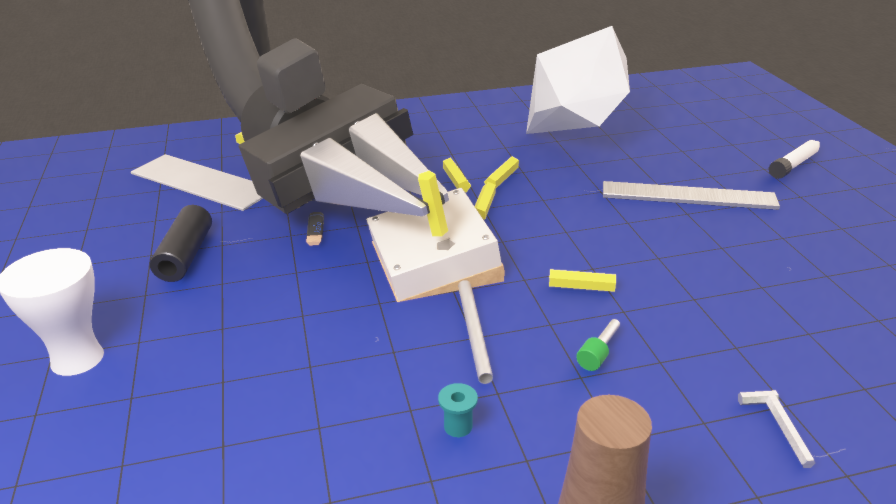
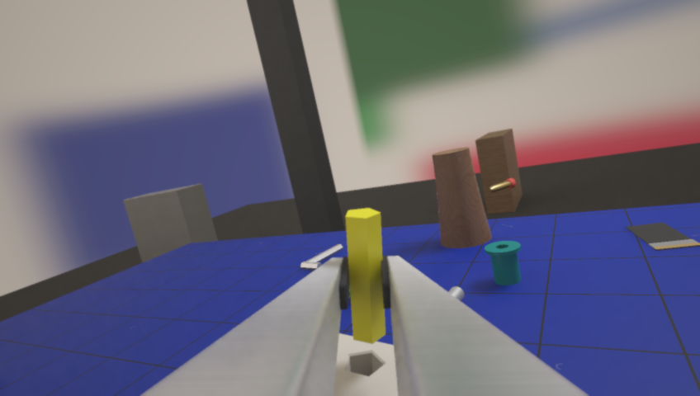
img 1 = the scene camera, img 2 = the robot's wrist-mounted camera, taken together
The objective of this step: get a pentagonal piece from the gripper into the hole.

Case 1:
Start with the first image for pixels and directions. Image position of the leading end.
[439, 232]
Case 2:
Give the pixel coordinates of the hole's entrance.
[445, 244]
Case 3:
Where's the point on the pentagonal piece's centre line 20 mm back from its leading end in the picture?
[433, 205]
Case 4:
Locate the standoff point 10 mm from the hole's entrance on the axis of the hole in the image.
[442, 231]
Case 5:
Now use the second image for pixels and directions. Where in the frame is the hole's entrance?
[364, 362]
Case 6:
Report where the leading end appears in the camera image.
[368, 334]
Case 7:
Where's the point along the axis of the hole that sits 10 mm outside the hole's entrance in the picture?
[362, 335]
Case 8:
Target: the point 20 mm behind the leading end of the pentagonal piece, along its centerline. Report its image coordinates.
[365, 277]
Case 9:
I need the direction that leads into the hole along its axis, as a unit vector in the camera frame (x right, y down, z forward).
[0.05, 0.97, 0.23]
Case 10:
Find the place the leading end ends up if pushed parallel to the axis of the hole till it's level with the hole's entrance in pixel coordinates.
[369, 362]
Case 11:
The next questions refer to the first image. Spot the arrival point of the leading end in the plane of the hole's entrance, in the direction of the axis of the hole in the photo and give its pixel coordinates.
[442, 245]
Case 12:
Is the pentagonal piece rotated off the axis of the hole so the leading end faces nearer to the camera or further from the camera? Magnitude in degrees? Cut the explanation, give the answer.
0.6° nearer
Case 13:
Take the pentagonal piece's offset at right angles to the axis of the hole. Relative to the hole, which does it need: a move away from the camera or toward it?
away
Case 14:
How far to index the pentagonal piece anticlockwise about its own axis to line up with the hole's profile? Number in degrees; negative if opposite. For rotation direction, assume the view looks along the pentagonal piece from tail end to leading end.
-0.3
